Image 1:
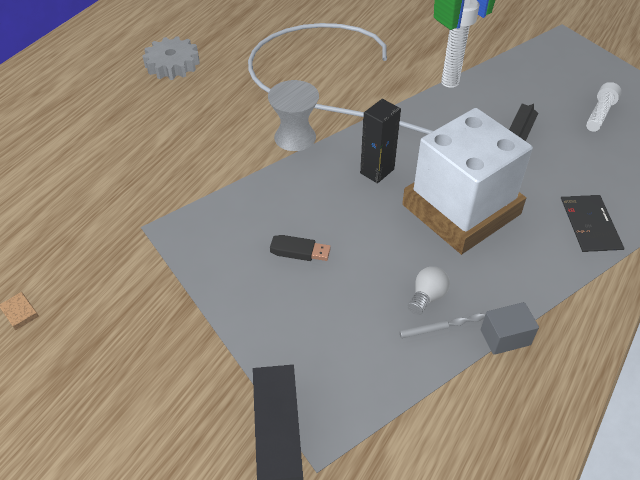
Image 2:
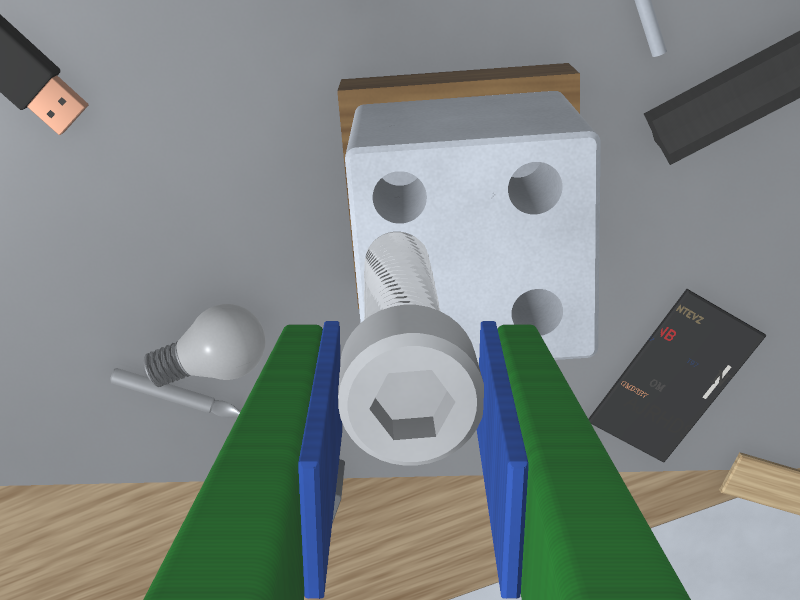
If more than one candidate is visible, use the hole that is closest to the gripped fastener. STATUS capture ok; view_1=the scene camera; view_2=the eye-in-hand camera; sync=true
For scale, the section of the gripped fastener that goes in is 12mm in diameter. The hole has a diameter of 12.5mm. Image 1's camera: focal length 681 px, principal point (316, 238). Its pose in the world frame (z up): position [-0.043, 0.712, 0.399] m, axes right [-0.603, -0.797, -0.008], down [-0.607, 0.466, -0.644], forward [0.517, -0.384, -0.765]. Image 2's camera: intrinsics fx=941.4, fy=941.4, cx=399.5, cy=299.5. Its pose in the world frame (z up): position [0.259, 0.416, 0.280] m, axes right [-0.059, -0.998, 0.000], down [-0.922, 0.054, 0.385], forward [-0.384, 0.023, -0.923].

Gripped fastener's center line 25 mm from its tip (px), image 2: (402, 311)
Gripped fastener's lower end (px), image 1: (450, 82)
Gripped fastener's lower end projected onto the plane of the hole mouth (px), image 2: (397, 187)
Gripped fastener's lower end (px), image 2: (396, 261)
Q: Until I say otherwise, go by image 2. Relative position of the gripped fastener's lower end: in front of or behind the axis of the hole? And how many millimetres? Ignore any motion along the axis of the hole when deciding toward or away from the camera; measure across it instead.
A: 2.4 mm in front
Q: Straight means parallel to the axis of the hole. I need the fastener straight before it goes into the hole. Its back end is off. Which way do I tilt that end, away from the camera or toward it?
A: Away from the camera.
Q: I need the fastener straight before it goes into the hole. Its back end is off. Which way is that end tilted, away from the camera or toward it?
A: Toward the camera.
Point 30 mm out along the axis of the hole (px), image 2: (399, 240)
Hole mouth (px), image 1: (443, 140)
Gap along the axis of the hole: 48.8 mm
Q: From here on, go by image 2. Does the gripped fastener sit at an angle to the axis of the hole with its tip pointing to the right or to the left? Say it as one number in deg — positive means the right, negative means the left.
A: -2
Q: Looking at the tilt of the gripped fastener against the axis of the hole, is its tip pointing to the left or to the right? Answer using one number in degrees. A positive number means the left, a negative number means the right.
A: 2
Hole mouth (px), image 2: (399, 197)
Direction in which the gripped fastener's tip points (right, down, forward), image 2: [-0.04, -0.35, 0.94]
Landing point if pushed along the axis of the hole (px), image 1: (440, 138)
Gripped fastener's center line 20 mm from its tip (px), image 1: (454, 56)
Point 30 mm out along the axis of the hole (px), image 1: (449, 106)
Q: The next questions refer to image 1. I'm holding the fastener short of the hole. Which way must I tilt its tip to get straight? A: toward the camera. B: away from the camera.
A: B
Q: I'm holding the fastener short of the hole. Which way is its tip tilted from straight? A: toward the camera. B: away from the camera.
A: A
